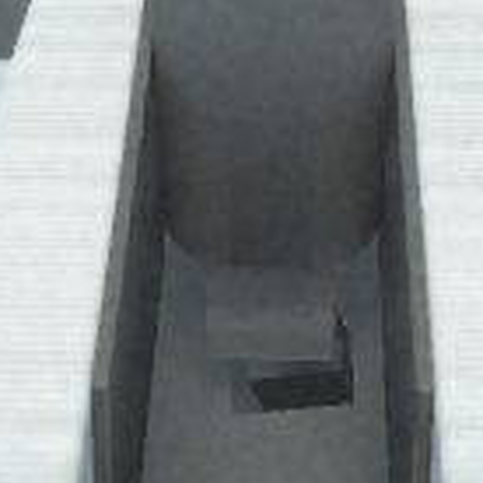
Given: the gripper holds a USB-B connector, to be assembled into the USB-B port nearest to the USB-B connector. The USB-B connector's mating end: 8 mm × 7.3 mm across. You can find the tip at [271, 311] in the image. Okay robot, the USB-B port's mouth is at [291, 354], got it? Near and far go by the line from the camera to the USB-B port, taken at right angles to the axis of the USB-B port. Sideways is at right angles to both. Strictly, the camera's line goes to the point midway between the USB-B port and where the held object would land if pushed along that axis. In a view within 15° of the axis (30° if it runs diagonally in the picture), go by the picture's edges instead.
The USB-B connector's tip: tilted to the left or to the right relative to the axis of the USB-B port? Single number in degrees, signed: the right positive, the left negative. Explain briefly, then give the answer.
Tip at [271, 311]
20 mm back along its center line: [273, 115]
If it were straight, that would be at [195, 156]
The difference has a component of 88.1 px to the right
At about 17.16 px/mm, that's 88.1 / 17.16 = 5.1 mm
Its upper end leans asin(5.1 / 20) = 15° that way, so its tip points to the left
So: -15

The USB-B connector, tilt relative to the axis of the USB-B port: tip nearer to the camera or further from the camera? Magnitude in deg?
1° nearer
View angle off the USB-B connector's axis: 34°
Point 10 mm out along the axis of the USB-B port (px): [258, 286]

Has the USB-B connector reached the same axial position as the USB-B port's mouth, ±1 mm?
No
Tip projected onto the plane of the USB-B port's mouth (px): [292, 355]
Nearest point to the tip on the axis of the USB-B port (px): [270, 311]
